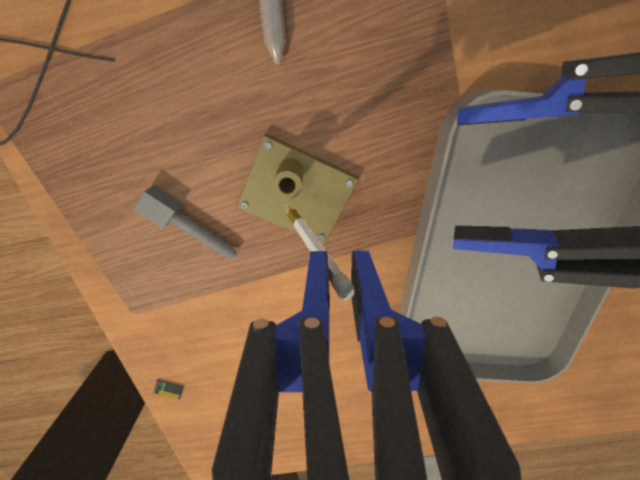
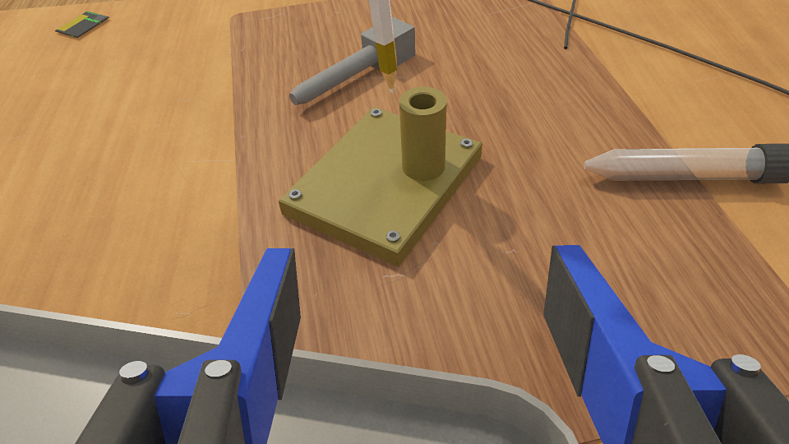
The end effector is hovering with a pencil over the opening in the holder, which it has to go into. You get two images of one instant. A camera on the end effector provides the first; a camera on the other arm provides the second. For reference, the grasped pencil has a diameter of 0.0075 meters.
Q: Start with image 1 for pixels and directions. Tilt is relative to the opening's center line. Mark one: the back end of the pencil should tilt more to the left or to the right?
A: left

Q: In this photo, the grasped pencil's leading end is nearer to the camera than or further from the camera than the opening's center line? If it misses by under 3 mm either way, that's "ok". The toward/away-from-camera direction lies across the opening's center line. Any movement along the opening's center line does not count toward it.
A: further

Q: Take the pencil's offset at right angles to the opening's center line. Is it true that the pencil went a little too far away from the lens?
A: Yes
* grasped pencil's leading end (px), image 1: [286, 205]
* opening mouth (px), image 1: [287, 185]
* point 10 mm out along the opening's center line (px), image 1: [285, 190]
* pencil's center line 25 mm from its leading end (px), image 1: [296, 219]
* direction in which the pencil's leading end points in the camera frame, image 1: [-0.31, -0.42, 0.85]
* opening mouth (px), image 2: [422, 100]
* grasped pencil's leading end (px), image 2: [392, 93]
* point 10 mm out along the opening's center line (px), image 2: [422, 79]
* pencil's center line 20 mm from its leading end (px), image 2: [387, 59]
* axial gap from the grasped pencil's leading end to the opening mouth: 2.8 mm
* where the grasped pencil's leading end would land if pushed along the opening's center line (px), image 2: [392, 98]
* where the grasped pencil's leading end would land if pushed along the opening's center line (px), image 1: [287, 203]

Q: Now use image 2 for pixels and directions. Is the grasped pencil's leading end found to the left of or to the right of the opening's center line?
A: left

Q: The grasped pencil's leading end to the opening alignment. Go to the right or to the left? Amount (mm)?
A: 12.3 mm right
